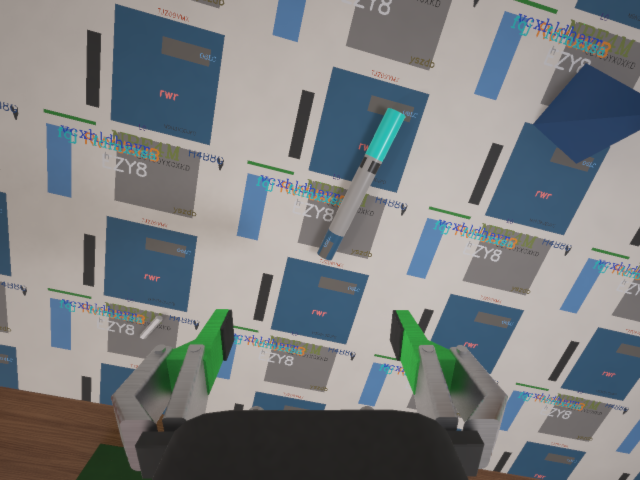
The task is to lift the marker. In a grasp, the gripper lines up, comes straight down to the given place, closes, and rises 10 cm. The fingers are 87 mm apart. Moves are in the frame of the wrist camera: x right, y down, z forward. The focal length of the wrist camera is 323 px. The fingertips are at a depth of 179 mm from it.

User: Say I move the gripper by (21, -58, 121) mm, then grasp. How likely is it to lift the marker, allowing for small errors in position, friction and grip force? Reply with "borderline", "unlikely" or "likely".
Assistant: borderline

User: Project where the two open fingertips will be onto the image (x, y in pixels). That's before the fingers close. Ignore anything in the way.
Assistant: (291, 228) and (385, 228)

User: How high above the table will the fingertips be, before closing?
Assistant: 7 mm

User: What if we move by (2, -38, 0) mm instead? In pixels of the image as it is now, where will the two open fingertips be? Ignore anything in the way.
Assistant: (237, 255) and (395, 257)

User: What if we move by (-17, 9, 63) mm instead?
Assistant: (234, 314) and (350, 314)

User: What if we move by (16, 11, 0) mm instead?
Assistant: (263, 344) and (420, 344)

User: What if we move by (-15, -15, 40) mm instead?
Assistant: (227, 286) and (356, 287)
